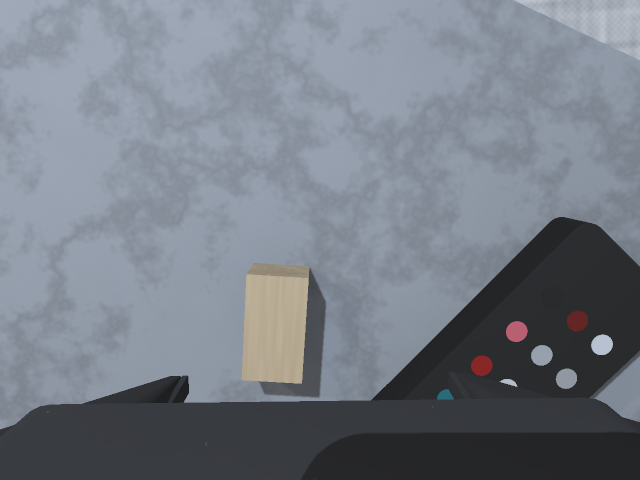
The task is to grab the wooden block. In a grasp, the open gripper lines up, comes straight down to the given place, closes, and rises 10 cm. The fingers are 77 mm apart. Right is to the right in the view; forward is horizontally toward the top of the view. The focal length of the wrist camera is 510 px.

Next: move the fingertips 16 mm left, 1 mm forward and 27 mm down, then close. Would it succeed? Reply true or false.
true

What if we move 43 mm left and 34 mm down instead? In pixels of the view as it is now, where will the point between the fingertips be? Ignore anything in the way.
(200, 342)

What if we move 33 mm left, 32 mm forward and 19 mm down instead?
(218, 263)

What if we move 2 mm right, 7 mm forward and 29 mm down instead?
(325, 327)

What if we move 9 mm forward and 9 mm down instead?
(318, 341)

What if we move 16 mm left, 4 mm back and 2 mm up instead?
(264, 399)
